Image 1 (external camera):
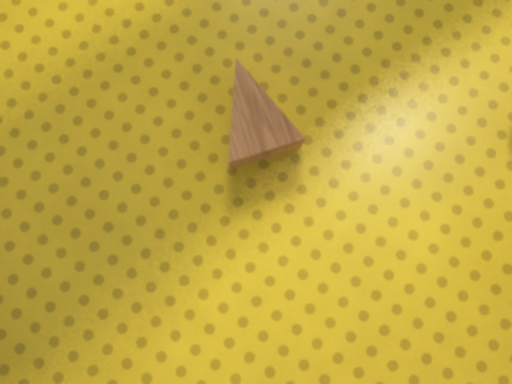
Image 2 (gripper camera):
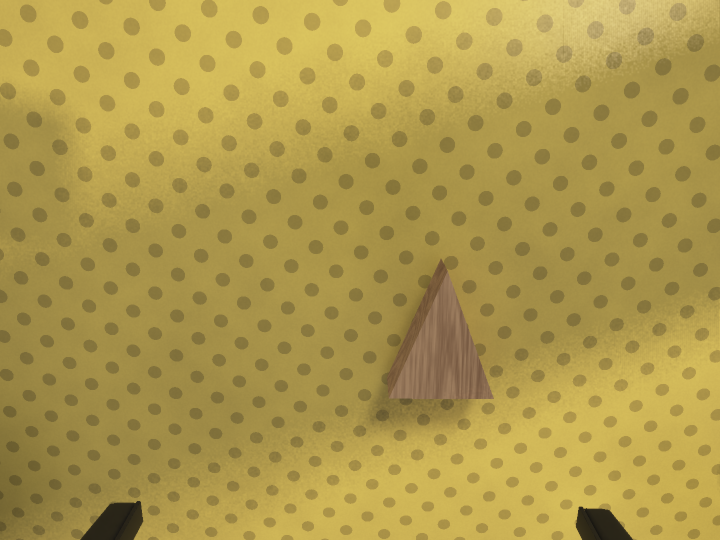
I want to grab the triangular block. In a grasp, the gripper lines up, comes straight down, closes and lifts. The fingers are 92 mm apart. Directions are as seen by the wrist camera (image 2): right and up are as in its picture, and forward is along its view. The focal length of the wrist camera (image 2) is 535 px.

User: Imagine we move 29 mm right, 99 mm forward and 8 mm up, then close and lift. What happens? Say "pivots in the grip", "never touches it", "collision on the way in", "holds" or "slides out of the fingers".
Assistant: holds

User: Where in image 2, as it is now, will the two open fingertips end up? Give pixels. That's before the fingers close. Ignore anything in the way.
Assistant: (317, 378) and (549, 381)
